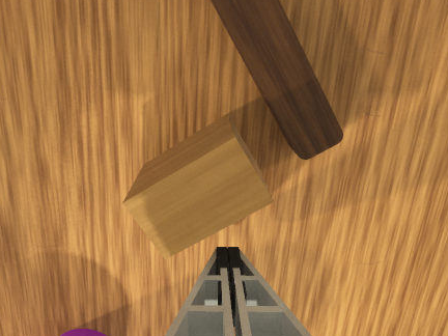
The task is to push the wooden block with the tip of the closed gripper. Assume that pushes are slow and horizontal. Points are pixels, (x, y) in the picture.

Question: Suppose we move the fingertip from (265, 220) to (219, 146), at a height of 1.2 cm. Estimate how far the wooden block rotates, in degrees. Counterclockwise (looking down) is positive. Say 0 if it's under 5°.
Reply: 54
